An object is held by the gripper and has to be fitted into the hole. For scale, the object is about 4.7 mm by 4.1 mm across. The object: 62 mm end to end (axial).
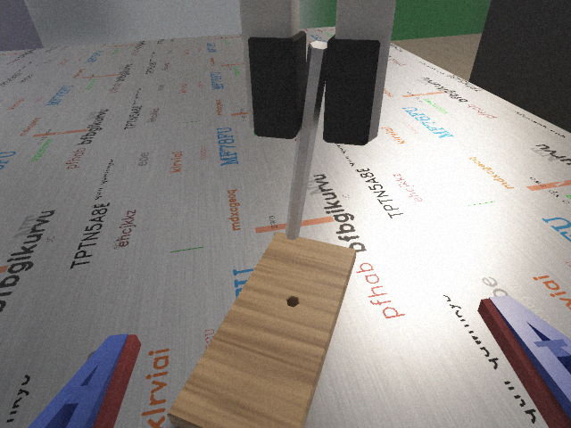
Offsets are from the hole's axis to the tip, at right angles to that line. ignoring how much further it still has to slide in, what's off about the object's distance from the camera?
it's too close

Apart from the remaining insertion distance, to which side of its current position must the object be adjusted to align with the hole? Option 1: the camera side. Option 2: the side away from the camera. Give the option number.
2

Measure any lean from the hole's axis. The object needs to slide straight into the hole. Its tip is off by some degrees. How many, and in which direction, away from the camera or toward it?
11 degrees, away from the camera.

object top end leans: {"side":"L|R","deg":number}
{"side":"R","deg":6}
